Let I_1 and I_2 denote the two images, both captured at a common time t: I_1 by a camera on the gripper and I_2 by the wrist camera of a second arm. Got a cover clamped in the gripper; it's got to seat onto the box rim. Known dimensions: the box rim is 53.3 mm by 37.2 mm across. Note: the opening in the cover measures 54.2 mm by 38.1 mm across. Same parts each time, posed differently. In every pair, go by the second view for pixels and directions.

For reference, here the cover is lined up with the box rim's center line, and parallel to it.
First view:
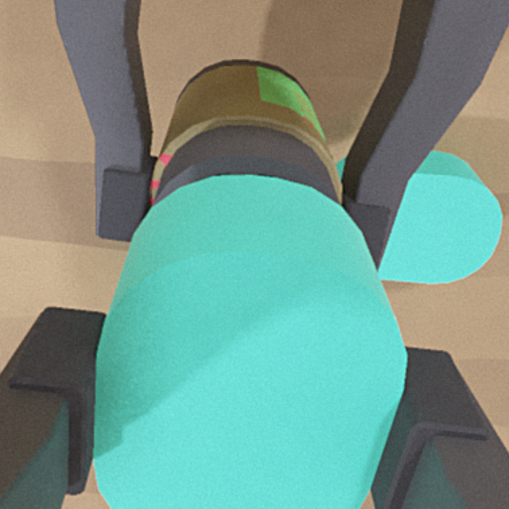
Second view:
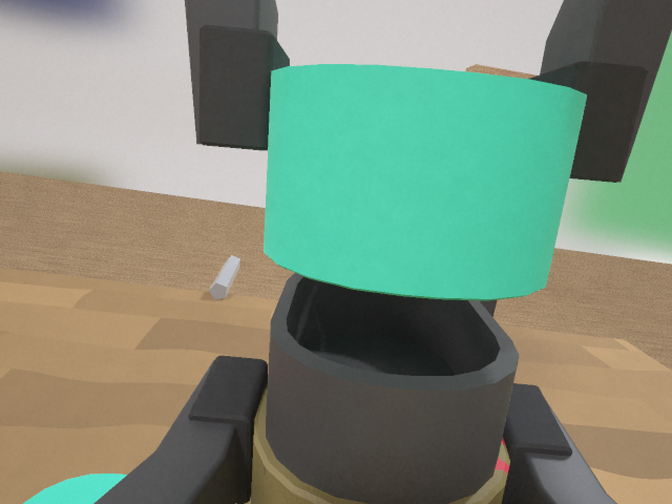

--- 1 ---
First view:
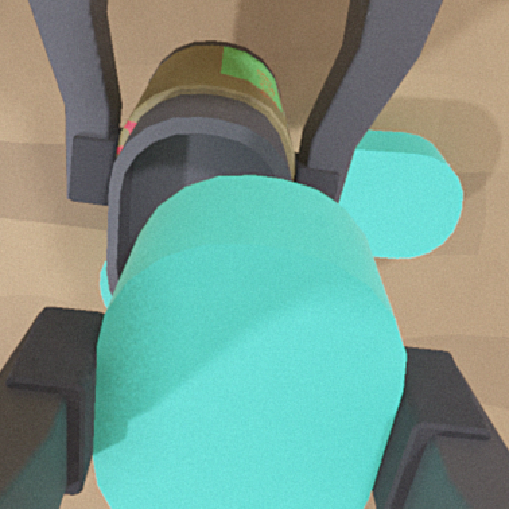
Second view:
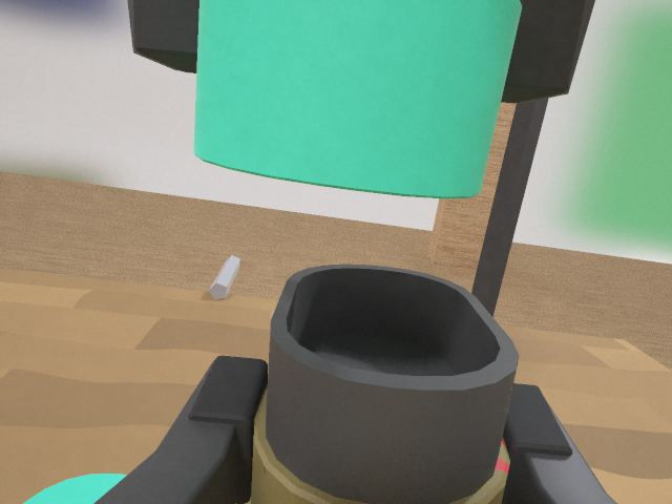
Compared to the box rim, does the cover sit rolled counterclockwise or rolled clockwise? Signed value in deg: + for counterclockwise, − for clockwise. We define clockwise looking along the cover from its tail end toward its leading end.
0
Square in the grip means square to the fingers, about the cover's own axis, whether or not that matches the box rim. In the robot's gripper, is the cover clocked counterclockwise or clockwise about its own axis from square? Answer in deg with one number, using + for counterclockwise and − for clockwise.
0
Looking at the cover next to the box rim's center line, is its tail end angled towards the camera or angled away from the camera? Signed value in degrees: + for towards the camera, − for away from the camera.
+2
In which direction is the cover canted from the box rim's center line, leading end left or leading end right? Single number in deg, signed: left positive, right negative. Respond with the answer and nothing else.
+3
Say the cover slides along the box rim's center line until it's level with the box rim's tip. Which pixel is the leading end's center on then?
[328, 297]

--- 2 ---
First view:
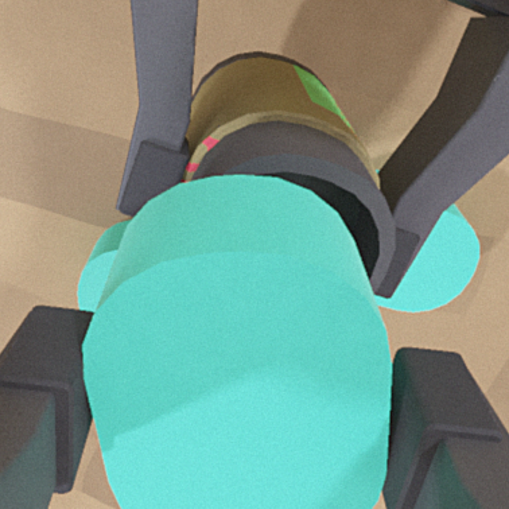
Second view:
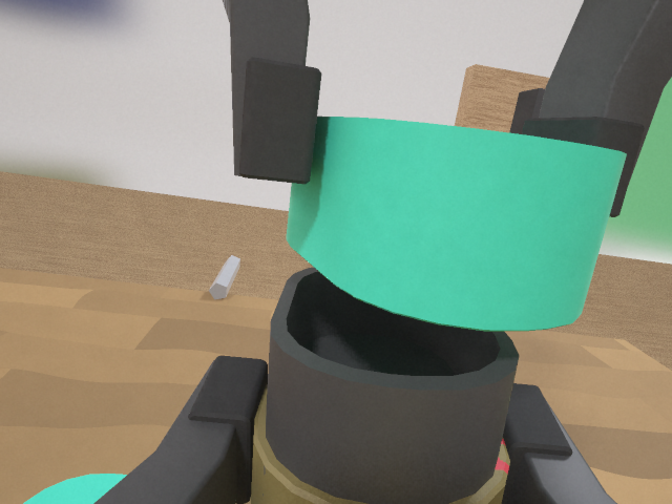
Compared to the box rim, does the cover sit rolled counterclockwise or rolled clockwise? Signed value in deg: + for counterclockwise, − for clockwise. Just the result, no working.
+24
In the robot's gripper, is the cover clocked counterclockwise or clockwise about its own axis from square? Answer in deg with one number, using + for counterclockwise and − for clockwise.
+11
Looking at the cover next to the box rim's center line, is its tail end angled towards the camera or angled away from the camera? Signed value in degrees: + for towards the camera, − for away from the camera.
0
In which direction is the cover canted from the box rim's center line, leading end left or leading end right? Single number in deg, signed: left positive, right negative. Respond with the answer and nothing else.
+2
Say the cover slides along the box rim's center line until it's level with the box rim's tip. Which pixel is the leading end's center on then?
[409, 301]

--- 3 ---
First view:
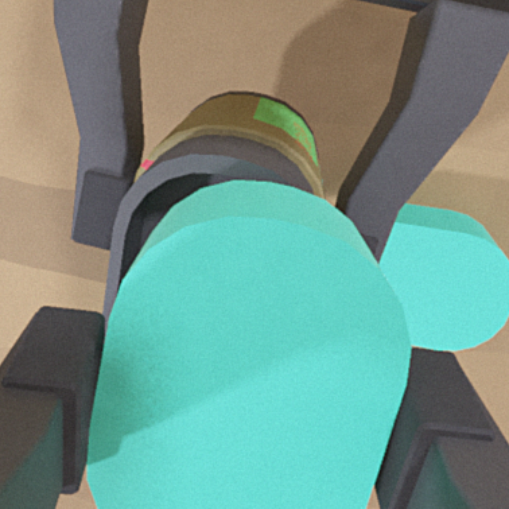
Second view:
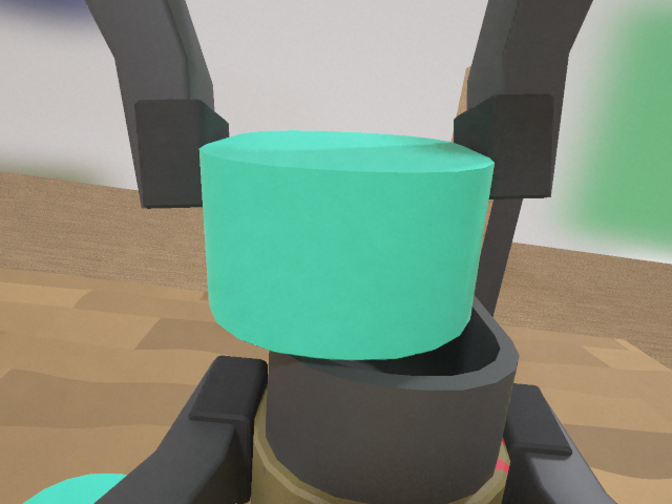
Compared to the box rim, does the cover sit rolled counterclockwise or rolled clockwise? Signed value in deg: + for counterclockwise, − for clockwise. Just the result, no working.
-1
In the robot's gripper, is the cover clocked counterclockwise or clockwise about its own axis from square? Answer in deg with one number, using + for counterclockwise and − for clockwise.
-5
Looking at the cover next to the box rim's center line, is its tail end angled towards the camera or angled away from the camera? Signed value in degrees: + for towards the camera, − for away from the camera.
+5
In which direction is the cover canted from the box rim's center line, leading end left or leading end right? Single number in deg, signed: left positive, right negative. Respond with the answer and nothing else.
-2
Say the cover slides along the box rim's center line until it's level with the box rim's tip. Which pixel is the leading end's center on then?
[340, 295]

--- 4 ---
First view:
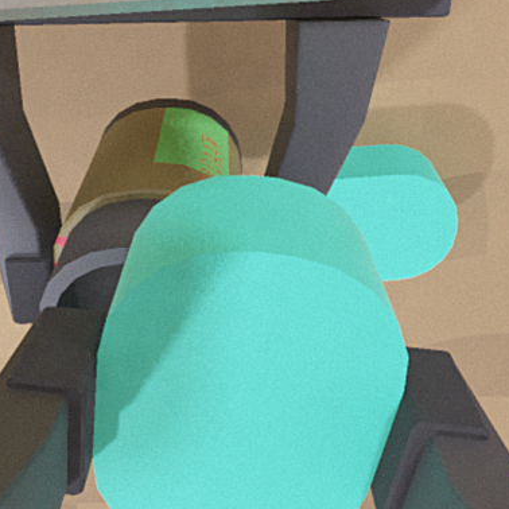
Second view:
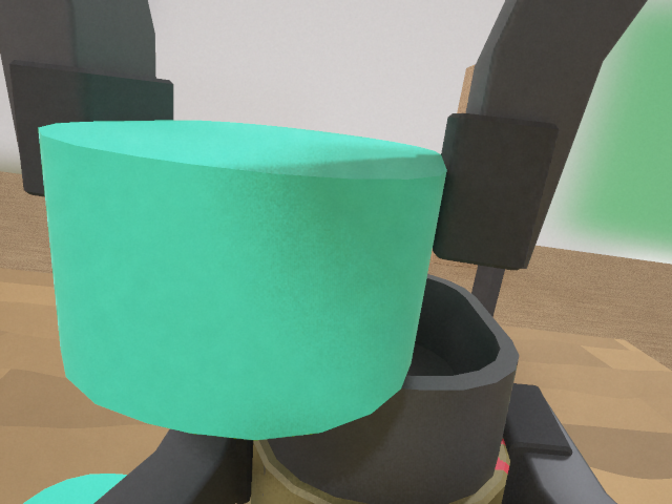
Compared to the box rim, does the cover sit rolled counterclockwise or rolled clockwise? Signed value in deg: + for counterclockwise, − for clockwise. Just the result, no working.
-10
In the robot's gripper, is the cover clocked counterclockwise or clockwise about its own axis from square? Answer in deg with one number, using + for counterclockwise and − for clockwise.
-1
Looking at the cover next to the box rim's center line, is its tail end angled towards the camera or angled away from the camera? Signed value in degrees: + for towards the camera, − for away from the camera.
+4
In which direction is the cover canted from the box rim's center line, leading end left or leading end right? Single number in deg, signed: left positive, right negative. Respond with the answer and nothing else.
+2
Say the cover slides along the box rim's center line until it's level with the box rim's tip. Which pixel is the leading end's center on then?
[272, 327]

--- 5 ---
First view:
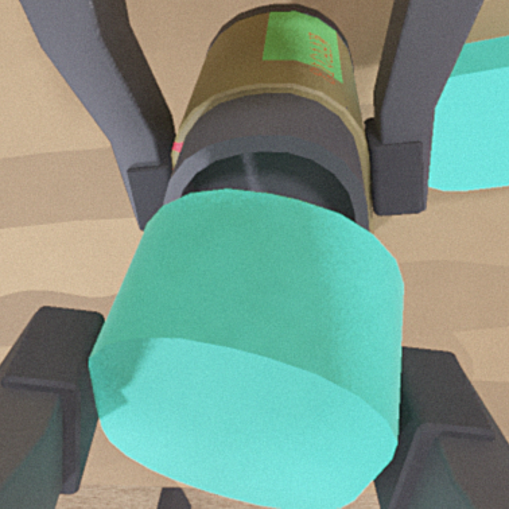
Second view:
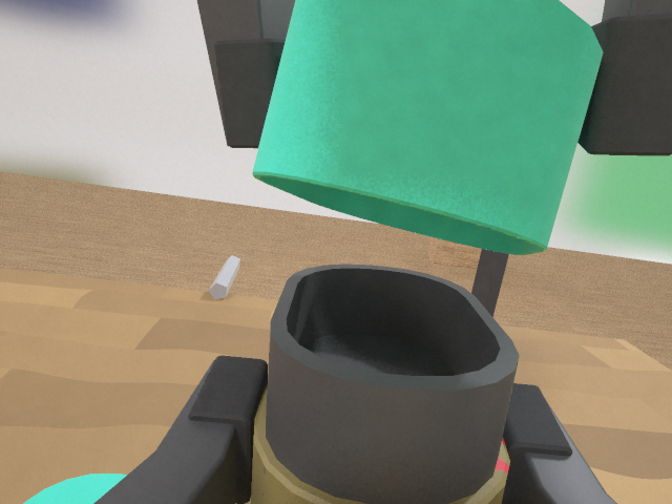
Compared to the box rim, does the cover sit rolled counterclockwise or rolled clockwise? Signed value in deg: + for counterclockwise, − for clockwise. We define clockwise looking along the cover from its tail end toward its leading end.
-18
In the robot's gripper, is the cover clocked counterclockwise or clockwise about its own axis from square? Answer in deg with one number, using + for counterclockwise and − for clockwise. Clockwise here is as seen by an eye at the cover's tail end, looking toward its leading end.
+2
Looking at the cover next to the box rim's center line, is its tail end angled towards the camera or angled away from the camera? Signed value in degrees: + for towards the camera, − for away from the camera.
-13
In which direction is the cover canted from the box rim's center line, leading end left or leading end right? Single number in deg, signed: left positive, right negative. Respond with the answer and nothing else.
+8
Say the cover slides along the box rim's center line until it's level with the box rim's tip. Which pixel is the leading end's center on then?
[391, 313]
